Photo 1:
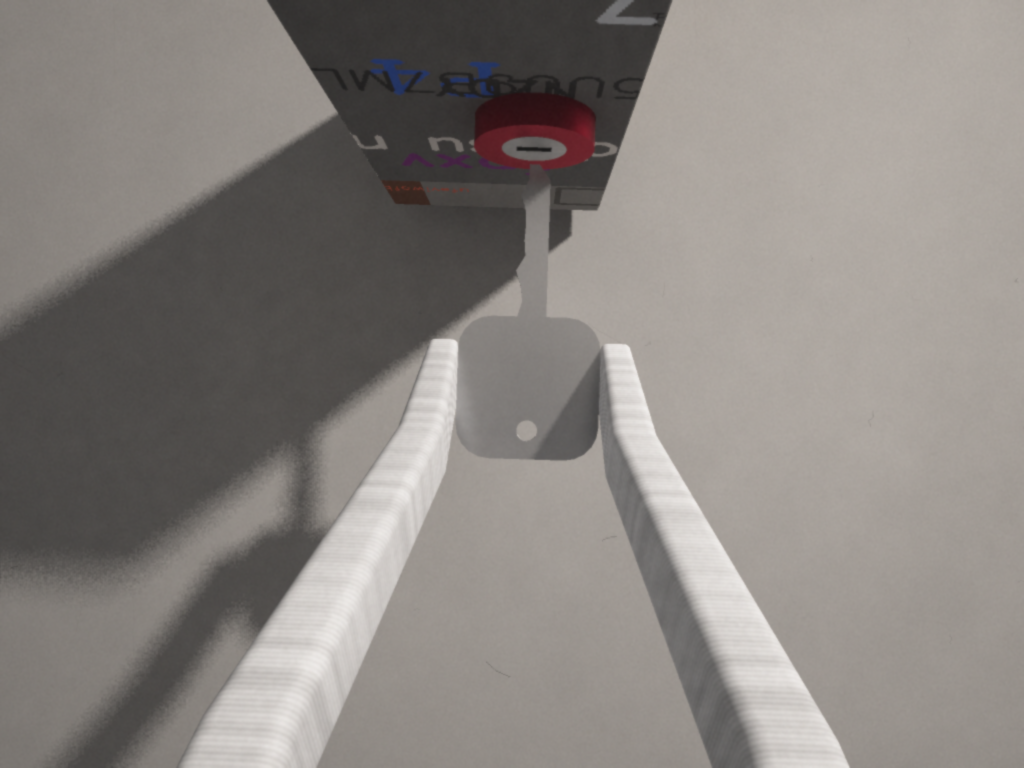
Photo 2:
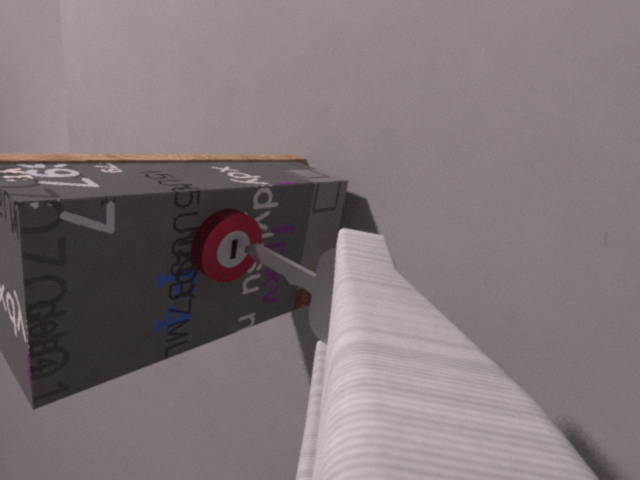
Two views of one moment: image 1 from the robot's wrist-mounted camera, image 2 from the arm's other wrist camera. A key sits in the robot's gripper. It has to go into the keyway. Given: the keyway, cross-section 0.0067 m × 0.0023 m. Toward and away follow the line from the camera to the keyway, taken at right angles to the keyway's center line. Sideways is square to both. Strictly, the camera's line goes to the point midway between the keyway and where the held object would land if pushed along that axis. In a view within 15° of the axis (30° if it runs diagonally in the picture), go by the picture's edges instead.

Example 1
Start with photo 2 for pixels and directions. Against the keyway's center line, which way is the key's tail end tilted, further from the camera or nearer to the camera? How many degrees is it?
1 degree further
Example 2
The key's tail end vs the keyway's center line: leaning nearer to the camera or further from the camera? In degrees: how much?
1 degree further
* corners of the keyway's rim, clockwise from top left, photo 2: (232, 239), (237, 238), (235, 258), (229, 259)
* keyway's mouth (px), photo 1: (534, 149)
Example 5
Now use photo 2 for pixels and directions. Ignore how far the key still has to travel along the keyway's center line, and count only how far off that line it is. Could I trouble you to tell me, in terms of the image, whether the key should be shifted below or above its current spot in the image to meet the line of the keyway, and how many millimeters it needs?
Below, 2 mm
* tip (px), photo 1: (534, 165)
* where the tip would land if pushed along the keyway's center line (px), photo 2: (243, 246)
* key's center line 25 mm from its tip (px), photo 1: (530, 293)
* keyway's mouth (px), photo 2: (233, 249)
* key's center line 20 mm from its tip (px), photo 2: (292, 273)
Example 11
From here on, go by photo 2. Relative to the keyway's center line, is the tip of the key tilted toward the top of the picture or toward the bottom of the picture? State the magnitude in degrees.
1 degree down
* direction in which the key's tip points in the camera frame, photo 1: [0.03, -1.00, 0.00]
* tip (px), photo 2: (247, 248)
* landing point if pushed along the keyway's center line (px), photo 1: (535, 155)
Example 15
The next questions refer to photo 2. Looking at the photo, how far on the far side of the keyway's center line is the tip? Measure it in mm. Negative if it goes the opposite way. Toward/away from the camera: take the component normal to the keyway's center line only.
3
